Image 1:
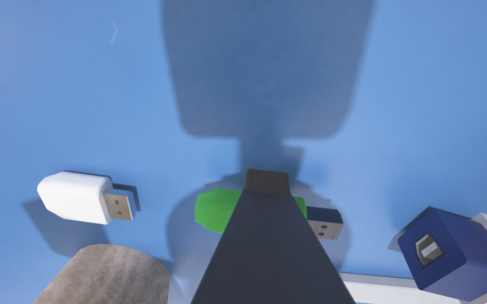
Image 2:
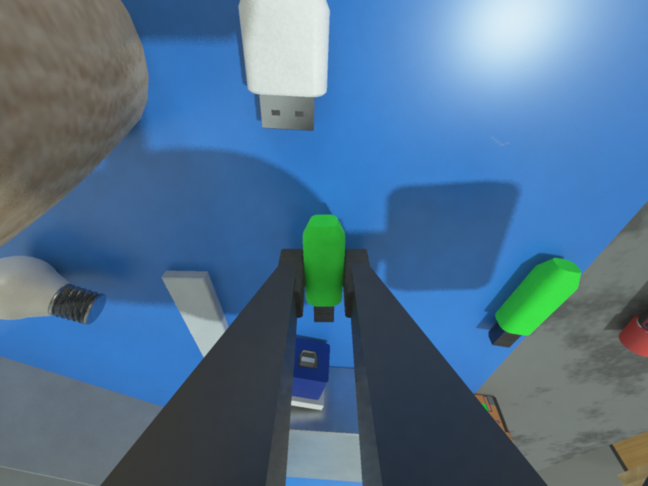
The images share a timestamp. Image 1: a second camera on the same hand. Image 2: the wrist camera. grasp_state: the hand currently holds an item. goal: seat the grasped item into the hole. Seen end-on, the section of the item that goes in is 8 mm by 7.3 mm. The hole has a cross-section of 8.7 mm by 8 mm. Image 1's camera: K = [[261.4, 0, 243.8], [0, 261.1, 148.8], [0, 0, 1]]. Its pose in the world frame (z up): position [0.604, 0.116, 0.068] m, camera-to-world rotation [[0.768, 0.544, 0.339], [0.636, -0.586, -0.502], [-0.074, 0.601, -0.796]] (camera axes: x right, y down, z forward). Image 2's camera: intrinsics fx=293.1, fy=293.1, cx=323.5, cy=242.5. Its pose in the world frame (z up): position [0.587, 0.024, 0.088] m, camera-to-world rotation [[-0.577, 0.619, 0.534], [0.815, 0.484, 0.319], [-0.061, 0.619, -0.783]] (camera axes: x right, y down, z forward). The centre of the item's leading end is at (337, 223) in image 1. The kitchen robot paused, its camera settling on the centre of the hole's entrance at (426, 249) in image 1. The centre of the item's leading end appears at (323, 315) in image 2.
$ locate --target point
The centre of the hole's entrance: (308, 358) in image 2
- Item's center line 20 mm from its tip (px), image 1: (277, 216)
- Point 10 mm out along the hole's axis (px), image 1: (401, 242)
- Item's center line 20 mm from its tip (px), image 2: (323, 281)
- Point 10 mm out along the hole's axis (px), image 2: (312, 347)
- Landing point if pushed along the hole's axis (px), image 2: (308, 357)
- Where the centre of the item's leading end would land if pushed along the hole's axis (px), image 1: (425, 247)
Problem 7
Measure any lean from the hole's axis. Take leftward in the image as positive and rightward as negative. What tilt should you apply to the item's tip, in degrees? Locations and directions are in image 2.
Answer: 13°
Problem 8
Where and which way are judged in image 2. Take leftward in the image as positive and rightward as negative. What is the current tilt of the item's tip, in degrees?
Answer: -13°
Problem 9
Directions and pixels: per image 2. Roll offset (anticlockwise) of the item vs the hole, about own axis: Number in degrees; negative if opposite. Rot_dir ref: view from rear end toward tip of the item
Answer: 3
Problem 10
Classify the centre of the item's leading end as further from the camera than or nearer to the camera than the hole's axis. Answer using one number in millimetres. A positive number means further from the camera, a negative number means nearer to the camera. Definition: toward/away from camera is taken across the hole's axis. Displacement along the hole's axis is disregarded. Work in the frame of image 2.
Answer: 0.8
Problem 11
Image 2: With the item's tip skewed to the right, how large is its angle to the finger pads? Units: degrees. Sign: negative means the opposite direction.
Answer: 0
